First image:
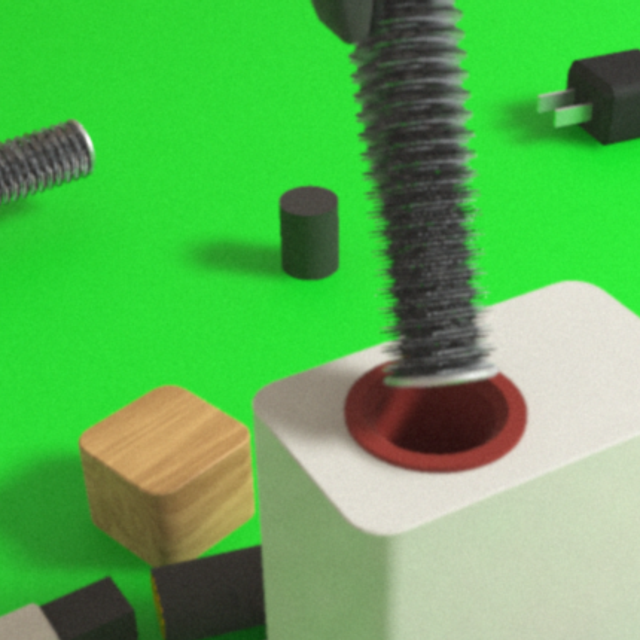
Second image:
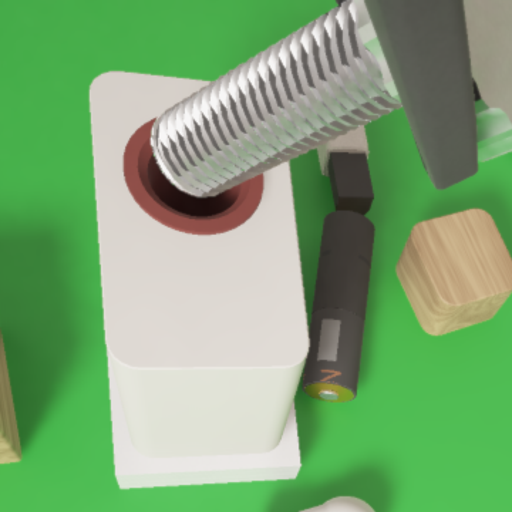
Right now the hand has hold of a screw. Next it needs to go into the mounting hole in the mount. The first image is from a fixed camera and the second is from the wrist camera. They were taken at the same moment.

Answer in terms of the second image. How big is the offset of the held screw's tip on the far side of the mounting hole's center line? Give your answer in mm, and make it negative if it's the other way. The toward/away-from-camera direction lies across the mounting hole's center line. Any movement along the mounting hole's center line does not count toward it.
-0.2
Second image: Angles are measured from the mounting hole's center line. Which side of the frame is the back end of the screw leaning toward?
Right
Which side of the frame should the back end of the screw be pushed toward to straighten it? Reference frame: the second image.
Left
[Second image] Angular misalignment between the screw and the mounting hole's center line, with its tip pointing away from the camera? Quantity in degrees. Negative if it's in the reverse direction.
+10
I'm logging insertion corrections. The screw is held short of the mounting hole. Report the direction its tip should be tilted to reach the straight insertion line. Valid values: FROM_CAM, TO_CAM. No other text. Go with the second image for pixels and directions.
TO_CAM
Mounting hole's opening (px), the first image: (435, 407)
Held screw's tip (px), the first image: (441, 380)
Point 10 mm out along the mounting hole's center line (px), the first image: (437, 360)
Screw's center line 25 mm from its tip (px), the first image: (426, 230)
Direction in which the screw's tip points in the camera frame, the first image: [0.11, 0.99, 0.11]
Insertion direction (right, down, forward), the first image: [0.01, 0.77, 0.63]
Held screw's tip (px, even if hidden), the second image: (189, 154)
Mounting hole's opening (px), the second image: (195, 171)
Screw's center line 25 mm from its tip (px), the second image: (255, 119)
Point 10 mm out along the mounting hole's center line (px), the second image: (195, 145)
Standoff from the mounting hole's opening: 6.7 mm
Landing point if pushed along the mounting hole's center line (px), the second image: (189, 171)
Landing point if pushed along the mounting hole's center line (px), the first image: (440, 411)
